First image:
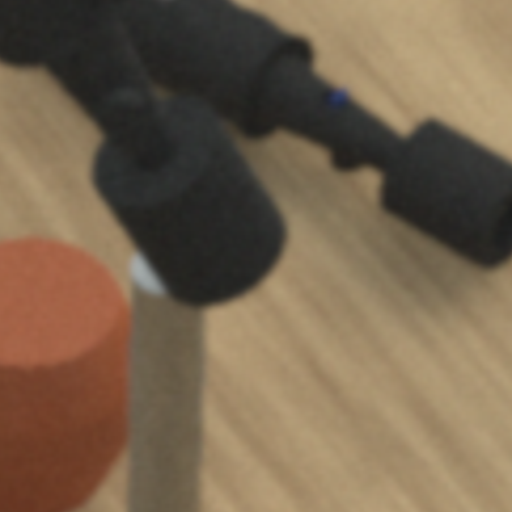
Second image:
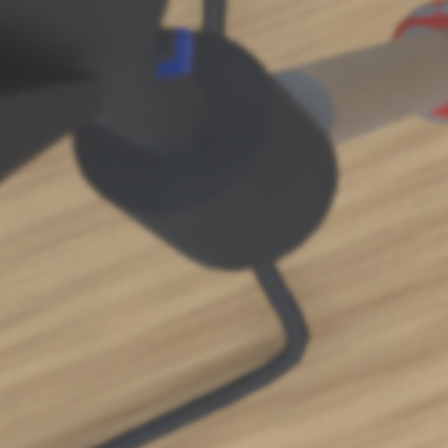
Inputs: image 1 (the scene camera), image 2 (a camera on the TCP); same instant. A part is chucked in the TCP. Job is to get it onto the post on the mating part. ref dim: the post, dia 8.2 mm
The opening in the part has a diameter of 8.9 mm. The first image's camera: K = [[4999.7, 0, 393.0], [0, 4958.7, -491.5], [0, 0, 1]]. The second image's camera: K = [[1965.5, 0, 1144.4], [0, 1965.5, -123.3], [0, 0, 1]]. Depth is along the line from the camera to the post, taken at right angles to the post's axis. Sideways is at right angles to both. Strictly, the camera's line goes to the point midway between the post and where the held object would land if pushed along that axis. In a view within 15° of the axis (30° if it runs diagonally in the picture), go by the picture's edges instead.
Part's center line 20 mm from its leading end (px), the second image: (162, 110)
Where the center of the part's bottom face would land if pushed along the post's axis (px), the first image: (223, 275)
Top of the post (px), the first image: (169, 267)

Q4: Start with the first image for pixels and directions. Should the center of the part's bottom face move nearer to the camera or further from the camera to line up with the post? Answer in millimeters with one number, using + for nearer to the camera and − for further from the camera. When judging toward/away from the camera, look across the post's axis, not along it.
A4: -1.0
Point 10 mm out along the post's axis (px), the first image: (170, 201)
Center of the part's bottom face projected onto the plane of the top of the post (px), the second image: (264, 180)

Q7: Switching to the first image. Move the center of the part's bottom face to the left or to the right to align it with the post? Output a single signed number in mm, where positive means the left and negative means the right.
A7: 5.9
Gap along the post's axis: 3.3 mm
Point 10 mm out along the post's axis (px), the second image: (243, 130)
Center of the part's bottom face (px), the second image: (249, 186)
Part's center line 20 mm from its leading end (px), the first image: (146, 138)

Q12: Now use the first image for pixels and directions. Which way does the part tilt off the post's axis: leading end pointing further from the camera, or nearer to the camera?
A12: Further
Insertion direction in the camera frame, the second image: [-0.07, 0.00, 1.00]
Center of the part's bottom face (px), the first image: (224, 253)
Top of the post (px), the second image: (286, 116)

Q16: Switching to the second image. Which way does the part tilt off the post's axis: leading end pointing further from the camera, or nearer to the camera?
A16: Further
